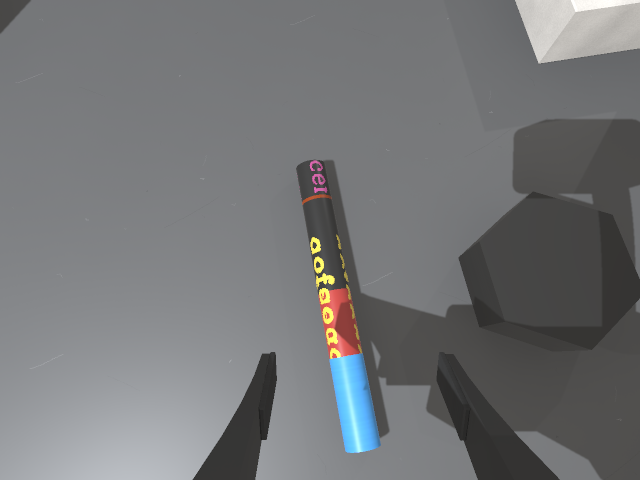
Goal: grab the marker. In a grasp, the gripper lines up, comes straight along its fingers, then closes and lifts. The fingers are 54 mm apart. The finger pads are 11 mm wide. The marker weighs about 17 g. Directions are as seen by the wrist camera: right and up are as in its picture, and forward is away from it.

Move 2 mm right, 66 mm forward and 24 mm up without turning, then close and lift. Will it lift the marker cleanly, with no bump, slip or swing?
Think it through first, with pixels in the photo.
Open fingertips: (294, 277) and (403, 277)
Their height above the table: 9 mm
Way in: clear.
The fingers overlap it by 12 mm from their tips.
Width at the pads: 16 mm
Once gripped, the pads press on it about 10° from head-on.
Weight: about 17 g
Center of mass: (334, 294)
The pads can hold that.
Answer: Yes

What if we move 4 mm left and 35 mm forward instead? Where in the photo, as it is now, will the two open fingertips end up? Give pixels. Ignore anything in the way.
(275, 339) and (404, 339)

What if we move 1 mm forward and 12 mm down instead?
(276, 400) and (436, 400)

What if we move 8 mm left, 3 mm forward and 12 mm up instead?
(253, 328) and (411, 328)

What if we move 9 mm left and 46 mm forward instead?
(267, 334) and (388, 334)
